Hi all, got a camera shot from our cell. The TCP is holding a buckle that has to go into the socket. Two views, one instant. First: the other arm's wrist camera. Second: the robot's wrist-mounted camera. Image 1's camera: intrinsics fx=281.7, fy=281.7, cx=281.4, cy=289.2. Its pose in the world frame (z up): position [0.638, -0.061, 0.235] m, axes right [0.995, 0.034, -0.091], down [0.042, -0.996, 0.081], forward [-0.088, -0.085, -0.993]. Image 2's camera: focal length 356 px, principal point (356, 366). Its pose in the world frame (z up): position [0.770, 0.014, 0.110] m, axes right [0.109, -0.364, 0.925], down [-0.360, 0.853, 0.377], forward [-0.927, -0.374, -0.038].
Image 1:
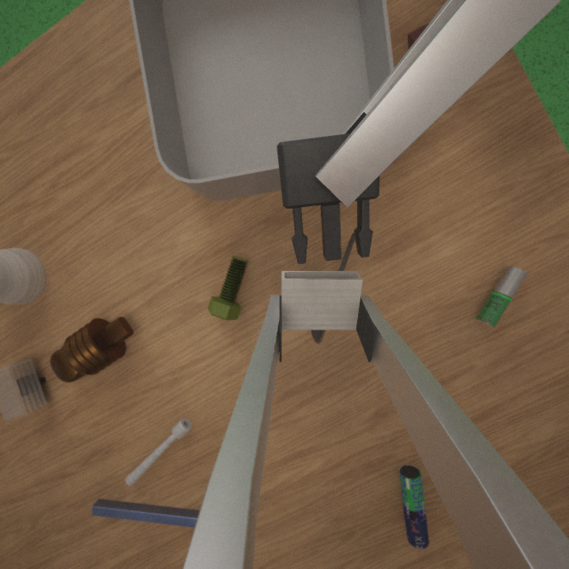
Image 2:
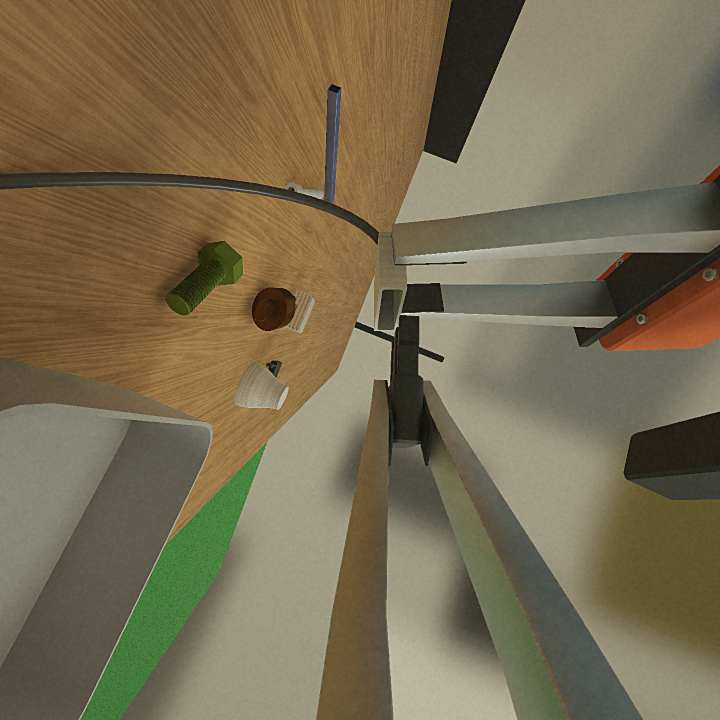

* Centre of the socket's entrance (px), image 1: (320, 275)
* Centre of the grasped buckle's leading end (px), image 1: (332, 258)
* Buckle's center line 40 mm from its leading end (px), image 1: (327, 150)
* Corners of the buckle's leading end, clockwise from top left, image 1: (297, 259), (364, 252), (369, 256), (298, 264)
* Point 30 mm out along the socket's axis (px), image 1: (325, 205)
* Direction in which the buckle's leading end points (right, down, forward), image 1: [0.11, 0.92, 0.38]
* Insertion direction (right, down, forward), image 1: [0.00, 0.90, 0.43]
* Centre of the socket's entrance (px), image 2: (388, 311)
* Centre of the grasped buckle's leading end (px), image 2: (404, 330)
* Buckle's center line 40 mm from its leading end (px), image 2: (400, 433)
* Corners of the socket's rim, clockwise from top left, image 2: (382, 289), (403, 289), (393, 330), (376, 329)
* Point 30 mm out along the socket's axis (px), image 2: (390, 381)
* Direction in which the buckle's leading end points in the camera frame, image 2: [0.07, -0.96, 0.26]
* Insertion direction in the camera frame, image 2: [0.01, -0.93, 0.36]
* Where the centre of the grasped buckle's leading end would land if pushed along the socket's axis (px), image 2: (403, 307)
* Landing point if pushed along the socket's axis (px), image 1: (330, 280)
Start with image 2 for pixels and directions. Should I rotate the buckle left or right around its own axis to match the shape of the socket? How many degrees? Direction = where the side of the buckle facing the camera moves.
0.0°
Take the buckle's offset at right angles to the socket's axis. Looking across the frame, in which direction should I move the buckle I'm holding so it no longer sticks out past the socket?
To the left.
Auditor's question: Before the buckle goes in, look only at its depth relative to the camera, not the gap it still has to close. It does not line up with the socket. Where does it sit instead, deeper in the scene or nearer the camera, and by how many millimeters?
Nearer the camera, 2.7 mm
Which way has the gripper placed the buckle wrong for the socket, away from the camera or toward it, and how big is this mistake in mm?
Toward the camera, 2.7 mm.
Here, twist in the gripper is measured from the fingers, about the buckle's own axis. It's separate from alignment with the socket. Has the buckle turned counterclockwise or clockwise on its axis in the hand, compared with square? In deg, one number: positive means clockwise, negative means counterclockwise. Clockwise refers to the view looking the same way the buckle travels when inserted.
-0.2
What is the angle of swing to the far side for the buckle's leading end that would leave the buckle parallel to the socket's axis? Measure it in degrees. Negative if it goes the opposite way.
5.9
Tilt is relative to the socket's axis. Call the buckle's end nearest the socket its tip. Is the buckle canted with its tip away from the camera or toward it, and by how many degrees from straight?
Tip toward the camera, 5.9°
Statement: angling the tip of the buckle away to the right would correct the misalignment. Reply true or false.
false
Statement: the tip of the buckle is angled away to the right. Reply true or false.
true
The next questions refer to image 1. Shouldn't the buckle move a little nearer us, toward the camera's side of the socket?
No
